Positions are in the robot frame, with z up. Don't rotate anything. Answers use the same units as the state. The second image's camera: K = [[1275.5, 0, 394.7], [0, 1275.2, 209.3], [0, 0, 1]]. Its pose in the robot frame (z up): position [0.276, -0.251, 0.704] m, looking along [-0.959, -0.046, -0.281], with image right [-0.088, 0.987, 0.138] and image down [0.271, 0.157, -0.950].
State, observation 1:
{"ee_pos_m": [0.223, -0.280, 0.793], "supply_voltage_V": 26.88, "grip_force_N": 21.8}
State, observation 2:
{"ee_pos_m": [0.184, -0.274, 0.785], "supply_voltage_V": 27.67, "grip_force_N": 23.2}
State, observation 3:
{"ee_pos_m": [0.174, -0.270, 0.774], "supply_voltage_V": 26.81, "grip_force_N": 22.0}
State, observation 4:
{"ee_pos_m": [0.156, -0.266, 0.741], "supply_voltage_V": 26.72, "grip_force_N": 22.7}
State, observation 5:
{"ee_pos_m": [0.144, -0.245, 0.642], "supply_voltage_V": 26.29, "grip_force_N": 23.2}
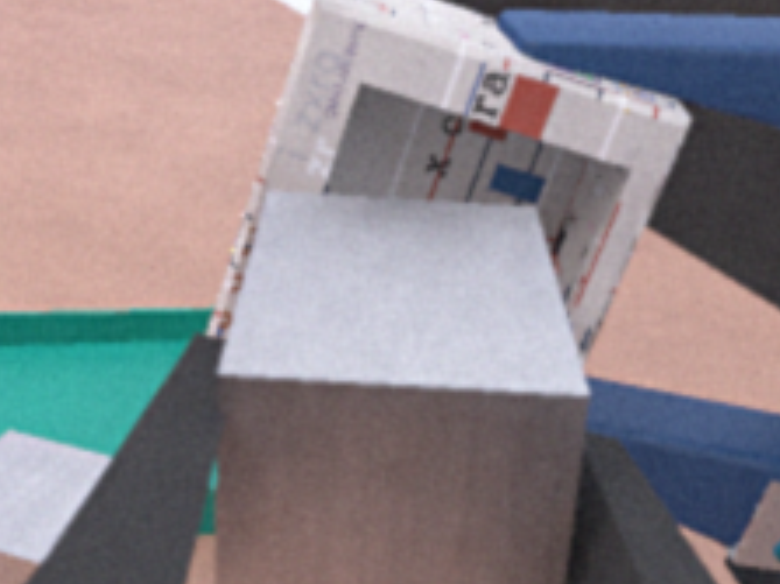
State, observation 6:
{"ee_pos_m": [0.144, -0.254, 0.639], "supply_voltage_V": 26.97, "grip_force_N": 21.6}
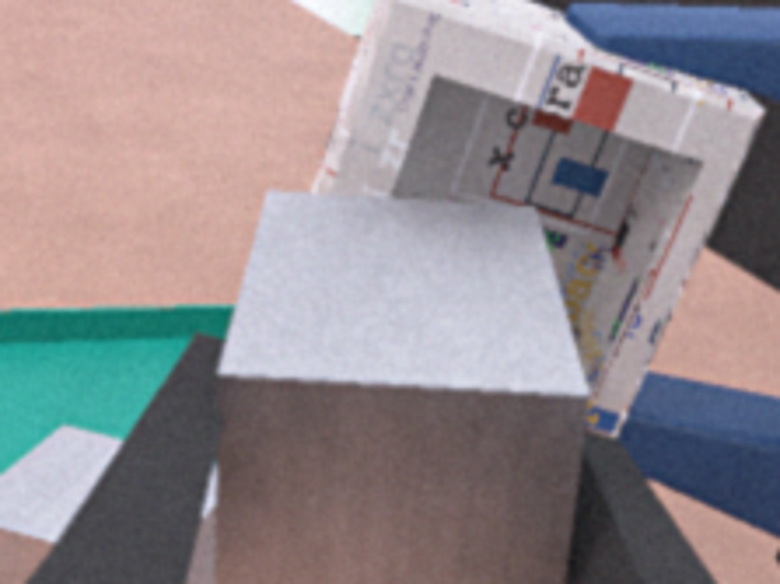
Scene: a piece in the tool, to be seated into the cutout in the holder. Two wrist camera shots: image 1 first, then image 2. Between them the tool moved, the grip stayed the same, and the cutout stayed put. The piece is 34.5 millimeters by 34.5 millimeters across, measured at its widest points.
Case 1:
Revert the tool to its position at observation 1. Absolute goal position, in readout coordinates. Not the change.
[0.223, -0.280, 0.793]
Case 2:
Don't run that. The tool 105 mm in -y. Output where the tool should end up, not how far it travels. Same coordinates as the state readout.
[0.144, -0.359, 0.639]
